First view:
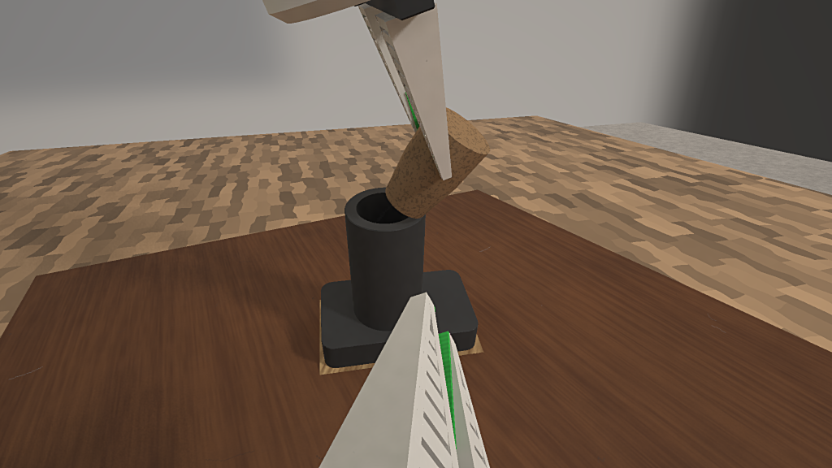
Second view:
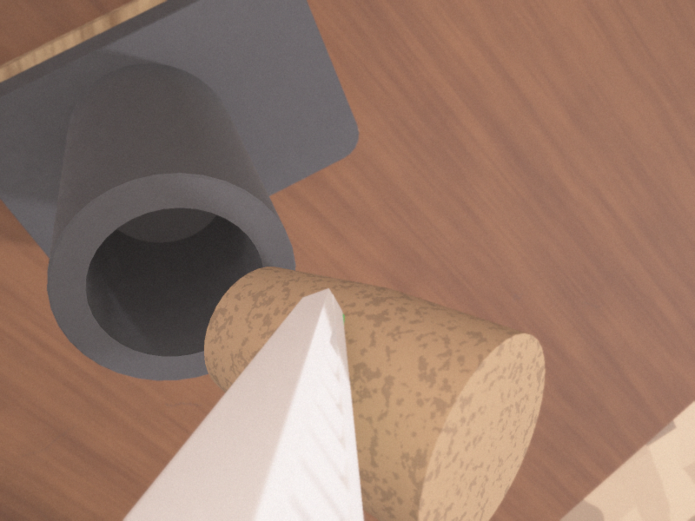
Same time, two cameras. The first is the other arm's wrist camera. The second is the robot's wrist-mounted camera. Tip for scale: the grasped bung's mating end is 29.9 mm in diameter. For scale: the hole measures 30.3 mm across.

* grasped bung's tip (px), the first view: (405, 201)
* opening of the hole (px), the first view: (385, 207)
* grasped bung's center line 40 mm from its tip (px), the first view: (453, 138)
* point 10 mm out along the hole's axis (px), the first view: (385, 190)
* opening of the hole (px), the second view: (178, 286)
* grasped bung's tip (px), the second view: (257, 330)
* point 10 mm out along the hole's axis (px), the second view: (183, 318)
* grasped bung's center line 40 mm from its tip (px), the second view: (453, 428)
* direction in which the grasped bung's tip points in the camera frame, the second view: [-0.76, -0.28, 0.59]
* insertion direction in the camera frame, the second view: [-0.30, -0.49, 0.82]
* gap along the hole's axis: 9 mm
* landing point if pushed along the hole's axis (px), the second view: (248, 302)
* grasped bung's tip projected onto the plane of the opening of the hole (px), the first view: (405, 216)
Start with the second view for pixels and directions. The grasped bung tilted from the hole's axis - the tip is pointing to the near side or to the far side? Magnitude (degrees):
far side, 1°
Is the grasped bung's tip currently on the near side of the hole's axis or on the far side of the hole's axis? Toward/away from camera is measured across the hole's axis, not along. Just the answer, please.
far side
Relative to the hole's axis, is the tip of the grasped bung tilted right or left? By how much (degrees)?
left, 32°
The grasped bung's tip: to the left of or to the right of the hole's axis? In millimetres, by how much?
right, 11 mm
